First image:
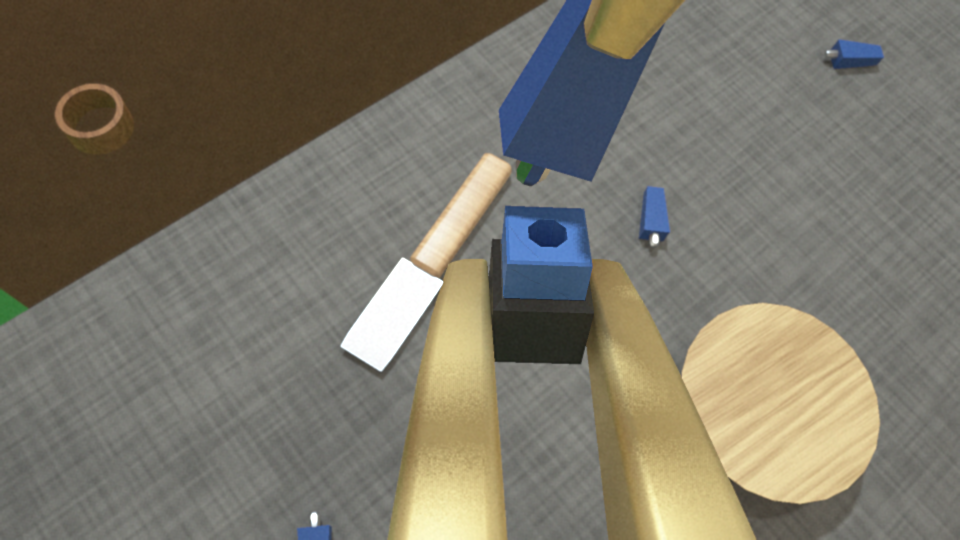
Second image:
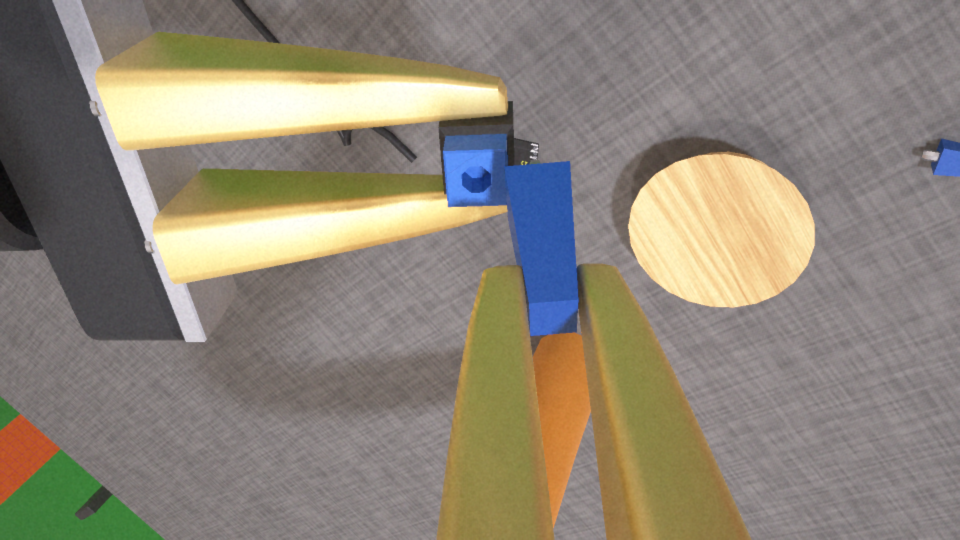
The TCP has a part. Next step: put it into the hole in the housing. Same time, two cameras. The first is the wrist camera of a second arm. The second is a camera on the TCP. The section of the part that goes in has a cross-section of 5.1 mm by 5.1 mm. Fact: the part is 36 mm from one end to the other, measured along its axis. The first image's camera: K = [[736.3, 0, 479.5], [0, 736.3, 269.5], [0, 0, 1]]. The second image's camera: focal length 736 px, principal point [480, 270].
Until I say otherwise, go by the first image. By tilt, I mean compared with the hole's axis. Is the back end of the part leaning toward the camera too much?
No
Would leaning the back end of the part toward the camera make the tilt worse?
No
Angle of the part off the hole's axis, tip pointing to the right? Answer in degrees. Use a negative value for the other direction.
-18
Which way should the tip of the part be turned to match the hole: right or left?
Right
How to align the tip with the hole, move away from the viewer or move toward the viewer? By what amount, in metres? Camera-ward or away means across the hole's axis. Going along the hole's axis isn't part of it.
toward, 0.0111 m
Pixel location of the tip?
[525, 178]
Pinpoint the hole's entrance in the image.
[547, 233]
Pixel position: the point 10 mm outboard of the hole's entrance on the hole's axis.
[555, 182]
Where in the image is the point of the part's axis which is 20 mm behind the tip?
[582, 74]
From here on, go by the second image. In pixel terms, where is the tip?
[534, 166]
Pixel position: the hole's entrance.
[476, 179]
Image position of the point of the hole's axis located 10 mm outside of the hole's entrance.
[474, 203]
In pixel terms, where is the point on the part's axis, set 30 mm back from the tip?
[549, 287]
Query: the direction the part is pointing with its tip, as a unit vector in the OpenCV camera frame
[-0.04, -0.78, 0.62]
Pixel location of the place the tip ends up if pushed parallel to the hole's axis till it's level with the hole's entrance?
[534, 164]
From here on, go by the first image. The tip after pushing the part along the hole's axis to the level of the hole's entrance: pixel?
[525, 182]
